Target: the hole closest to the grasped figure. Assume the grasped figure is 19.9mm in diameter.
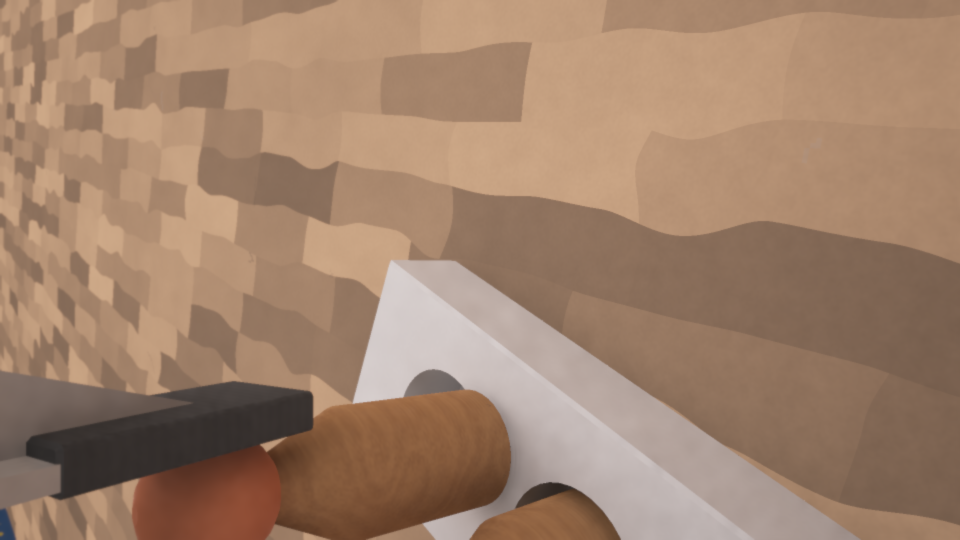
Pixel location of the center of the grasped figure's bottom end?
(473, 446)

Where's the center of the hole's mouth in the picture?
(437, 435)

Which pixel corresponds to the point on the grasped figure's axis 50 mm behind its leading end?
(171, 507)

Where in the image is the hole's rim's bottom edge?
(451, 502)

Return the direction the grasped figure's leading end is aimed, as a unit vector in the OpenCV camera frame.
[0.75, 0.02, 0.66]

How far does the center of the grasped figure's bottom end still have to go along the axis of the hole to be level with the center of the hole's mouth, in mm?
0 mm

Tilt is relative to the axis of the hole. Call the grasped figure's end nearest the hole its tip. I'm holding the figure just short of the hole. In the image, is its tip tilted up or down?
Down

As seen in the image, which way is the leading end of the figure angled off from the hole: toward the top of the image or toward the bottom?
bottom

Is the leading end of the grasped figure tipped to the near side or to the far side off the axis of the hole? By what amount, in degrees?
near side, 1 degree

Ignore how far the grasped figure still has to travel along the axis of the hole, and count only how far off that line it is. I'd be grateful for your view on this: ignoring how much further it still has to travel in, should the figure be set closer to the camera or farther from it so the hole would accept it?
farther

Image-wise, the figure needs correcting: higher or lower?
Higher
